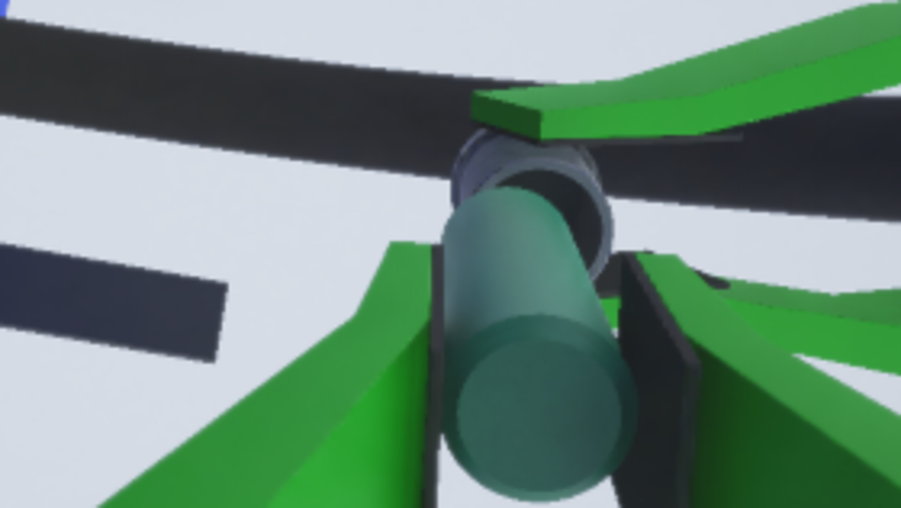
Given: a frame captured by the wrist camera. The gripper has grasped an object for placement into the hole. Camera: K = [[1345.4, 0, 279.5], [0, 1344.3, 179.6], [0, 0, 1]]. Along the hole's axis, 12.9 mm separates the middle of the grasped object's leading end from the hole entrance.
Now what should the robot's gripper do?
Move the object 5.5 mm right. Then guide it straight in.
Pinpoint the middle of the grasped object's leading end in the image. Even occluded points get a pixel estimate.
[504, 249]
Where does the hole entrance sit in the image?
[538, 231]
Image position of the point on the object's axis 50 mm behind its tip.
[526, 356]
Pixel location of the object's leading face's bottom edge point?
[503, 299]
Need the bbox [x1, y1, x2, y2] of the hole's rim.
[474, 169, 602, 293]
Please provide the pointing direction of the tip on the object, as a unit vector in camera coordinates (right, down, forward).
[0.12, -0.18, 0.98]
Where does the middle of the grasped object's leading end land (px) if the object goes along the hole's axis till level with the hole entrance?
[500, 229]
